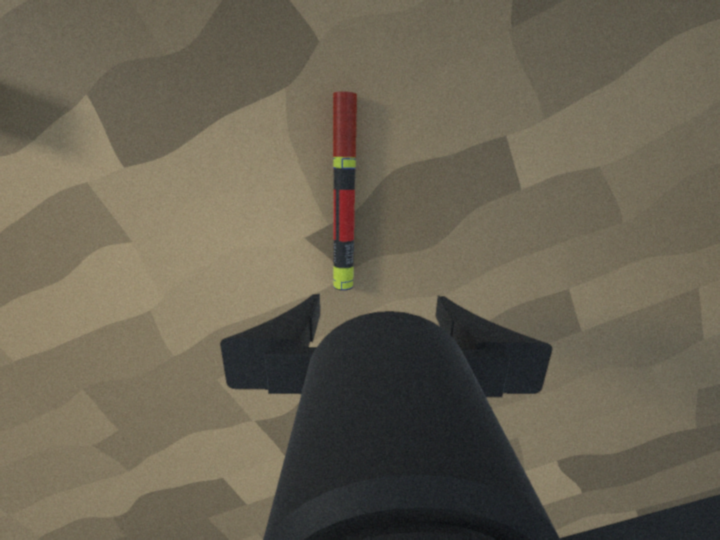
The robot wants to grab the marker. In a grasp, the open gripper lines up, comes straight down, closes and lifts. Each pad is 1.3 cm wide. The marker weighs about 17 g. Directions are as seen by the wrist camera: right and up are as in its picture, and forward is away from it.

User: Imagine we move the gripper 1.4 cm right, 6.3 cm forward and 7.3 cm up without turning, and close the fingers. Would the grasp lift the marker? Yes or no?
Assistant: No

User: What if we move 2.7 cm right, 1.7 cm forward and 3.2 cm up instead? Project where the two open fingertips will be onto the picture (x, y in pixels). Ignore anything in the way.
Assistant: (368, 248) and (473, 250)

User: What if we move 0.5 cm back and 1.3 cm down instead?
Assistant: (319, 330) and (438, 332)

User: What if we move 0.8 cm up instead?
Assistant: (320, 290) and (436, 292)

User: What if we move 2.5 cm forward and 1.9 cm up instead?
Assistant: (325, 269) and (426, 270)
